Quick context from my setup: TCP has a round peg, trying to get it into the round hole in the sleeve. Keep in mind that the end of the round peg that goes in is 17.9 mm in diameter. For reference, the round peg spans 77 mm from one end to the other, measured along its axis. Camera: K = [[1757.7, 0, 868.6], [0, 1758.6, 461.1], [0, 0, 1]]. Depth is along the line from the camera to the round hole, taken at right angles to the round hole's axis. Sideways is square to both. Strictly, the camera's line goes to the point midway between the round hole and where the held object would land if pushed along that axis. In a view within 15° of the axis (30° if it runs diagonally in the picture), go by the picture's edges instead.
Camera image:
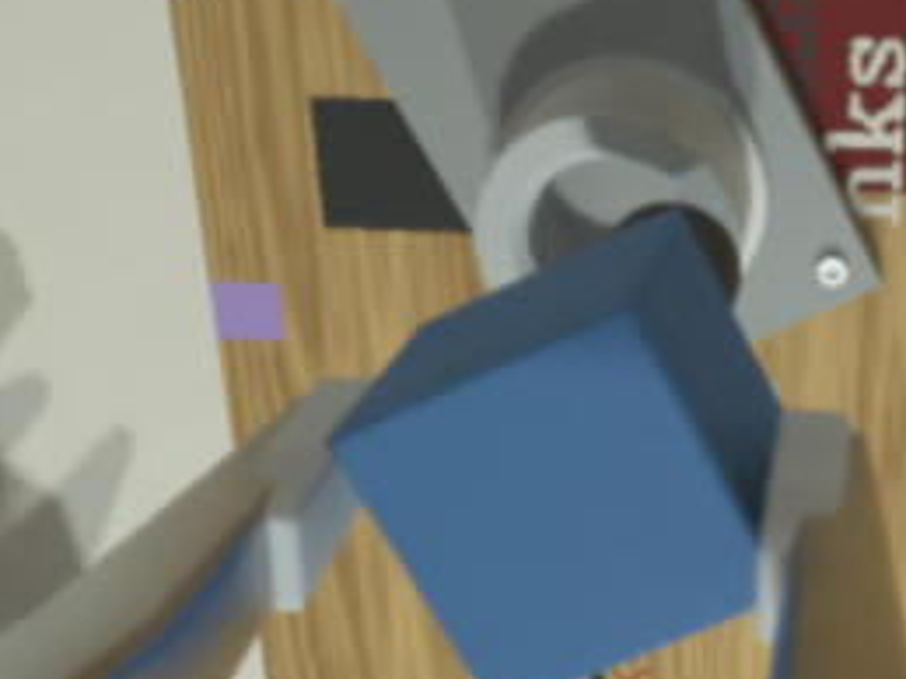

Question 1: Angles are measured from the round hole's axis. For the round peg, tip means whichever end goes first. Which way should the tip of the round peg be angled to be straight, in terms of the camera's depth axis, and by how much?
Toward the camera, 3°
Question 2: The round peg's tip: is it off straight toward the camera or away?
Away, by 3°.
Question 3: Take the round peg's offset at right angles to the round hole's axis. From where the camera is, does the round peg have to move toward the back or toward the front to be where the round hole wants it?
back
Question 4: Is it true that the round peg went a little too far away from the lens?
No
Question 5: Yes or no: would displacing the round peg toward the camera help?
No
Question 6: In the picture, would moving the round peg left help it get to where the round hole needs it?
Yes
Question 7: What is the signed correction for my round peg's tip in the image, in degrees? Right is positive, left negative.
-2°
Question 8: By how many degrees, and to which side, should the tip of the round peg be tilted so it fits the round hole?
2° to the left
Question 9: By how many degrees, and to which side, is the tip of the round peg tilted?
2° to the right
